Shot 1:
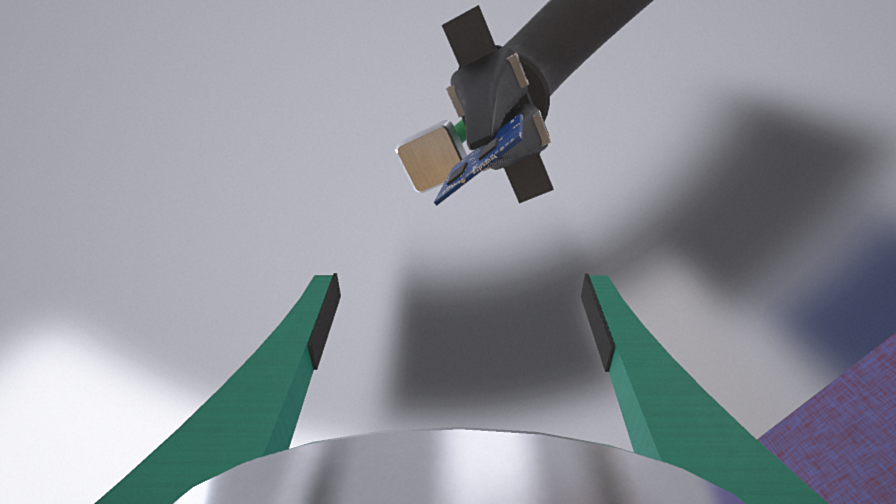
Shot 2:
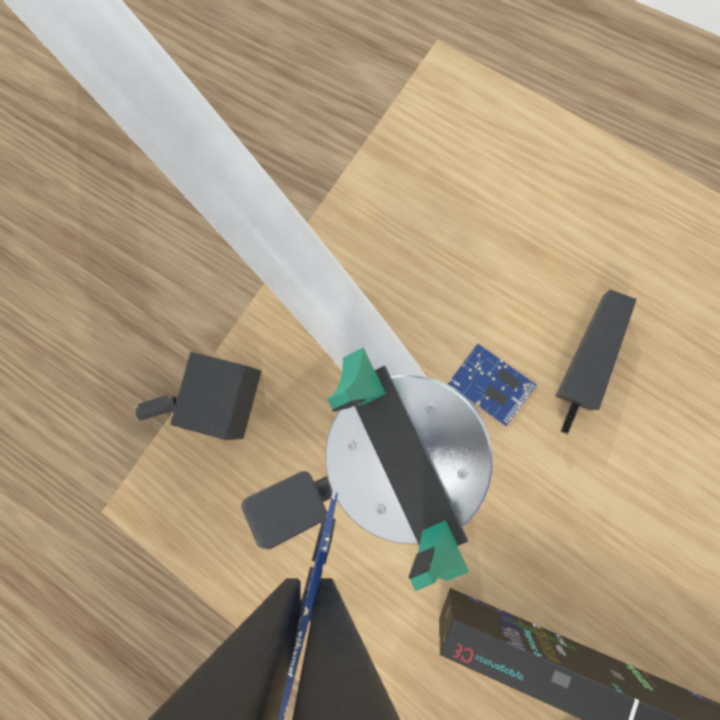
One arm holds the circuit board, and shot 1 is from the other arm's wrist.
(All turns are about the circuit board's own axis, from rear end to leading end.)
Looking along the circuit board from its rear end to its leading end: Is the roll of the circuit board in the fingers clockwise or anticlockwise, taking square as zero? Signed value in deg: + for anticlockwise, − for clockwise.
-14.4
